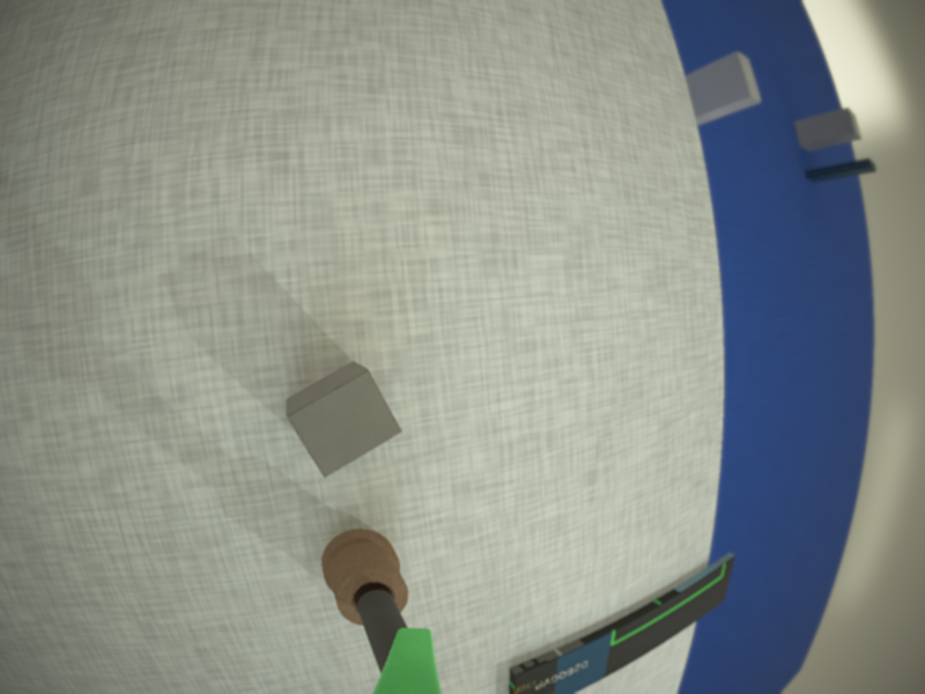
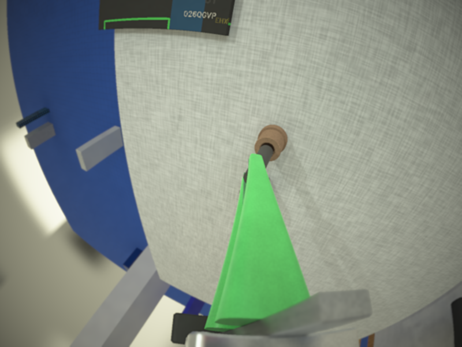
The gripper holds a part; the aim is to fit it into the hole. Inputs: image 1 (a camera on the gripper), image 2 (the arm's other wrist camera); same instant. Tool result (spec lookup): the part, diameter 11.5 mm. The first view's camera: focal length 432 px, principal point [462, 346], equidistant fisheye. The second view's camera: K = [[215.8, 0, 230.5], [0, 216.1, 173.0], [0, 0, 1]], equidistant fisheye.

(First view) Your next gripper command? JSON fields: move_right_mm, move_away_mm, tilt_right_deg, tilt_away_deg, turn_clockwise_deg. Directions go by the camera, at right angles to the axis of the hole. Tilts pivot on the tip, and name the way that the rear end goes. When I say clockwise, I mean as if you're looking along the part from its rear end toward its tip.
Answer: {"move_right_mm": -0.1, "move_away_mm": 0.0, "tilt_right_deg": 0, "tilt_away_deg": 0, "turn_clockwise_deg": 0}

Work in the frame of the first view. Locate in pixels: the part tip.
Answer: [376, 605]

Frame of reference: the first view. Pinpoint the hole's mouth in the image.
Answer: [373, 599]

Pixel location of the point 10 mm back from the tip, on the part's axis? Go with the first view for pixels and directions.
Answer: [384, 624]

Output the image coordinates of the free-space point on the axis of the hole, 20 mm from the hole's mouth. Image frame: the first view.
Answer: [390, 639]

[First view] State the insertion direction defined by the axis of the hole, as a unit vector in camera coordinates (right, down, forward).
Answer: [-0.39, -0.05, 0.92]

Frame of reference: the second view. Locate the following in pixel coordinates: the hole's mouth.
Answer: [267, 149]

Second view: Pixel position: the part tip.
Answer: [266, 151]

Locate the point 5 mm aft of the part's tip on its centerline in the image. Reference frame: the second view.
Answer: [264, 154]

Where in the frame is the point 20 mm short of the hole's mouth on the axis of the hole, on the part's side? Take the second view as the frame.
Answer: [260, 161]

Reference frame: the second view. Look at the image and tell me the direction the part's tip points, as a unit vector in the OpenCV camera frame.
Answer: [0.38, -0.54, 0.75]

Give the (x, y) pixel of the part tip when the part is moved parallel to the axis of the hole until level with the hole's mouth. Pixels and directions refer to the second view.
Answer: [267, 149]

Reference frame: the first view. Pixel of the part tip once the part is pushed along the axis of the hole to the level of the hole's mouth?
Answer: [373, 599]
